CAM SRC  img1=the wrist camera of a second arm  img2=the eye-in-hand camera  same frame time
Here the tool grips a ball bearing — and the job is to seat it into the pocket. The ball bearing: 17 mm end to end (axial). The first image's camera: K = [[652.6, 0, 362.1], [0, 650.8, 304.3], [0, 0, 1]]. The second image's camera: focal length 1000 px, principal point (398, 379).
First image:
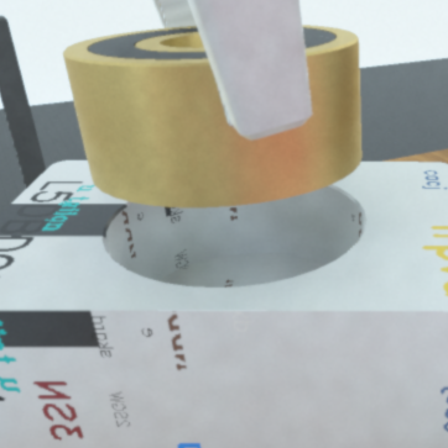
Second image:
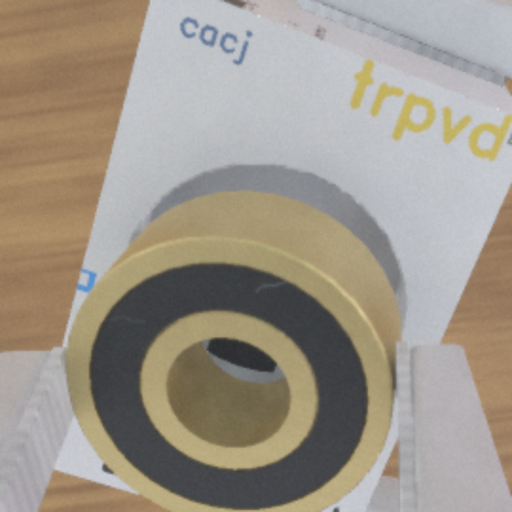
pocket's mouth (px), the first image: (237, 219)
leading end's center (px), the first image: (230, 160)
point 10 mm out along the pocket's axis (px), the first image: (231, 159)
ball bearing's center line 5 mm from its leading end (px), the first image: (226, 127)
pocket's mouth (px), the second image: (264, 303)
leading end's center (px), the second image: (255, 333)
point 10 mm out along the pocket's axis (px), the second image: (256, 333)
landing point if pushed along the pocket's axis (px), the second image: (263, 304)
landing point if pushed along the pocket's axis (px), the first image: (236, 219)
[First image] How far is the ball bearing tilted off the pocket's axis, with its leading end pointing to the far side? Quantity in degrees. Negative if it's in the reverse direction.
-4
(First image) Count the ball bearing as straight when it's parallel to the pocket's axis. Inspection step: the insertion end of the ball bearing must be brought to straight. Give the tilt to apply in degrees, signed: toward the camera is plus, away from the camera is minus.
-4°
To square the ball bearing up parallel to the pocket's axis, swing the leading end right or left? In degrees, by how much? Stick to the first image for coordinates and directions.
left, 1°
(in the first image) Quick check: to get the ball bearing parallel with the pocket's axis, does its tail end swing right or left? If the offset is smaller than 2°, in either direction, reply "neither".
neither
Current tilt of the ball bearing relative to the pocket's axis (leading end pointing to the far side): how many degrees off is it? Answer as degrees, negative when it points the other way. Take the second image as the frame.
-1
